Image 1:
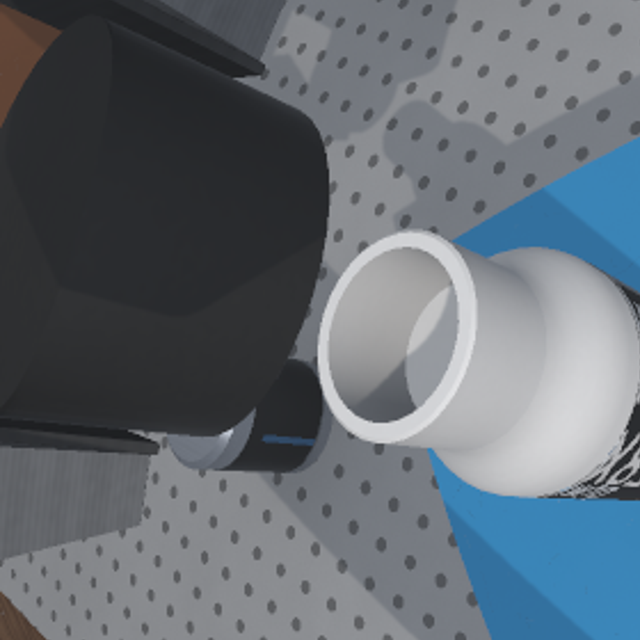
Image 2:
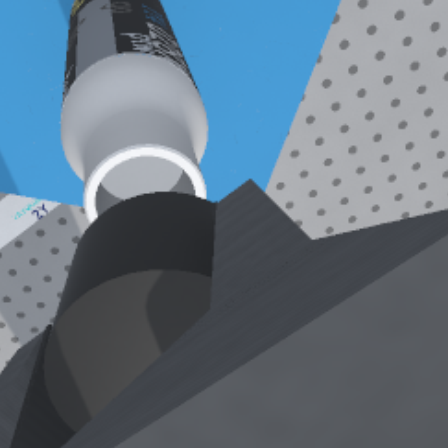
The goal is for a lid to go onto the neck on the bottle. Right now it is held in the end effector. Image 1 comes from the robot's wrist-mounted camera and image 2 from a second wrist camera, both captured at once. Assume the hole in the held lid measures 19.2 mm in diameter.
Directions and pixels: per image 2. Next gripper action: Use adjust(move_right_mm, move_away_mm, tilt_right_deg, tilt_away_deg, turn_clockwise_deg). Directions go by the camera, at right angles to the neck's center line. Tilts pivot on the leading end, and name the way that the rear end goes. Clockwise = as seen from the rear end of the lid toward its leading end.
adjust(-1.0, 1.1, 5, 8, 0)
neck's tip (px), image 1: (390, 334)
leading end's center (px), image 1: (233, 268)
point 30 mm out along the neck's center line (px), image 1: (137, 264)
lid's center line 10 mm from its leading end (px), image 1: (121, 237)
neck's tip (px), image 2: (145, 201)
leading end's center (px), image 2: (166, 278)
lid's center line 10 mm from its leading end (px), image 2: (165, 326)
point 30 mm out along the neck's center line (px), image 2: (167, 340)
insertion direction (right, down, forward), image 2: [-0.10, -0.54, 0.83]
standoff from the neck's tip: 20.6 mm
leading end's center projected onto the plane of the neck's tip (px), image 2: (151, 194)
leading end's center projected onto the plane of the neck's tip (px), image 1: (390, 316)
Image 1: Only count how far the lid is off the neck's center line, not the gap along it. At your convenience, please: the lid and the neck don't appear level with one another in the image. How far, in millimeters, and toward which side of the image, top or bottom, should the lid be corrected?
Toward the bottom, 1.4 mm
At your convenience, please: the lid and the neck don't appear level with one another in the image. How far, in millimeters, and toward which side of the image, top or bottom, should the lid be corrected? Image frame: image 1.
Toward the bottom, 1.4 mm
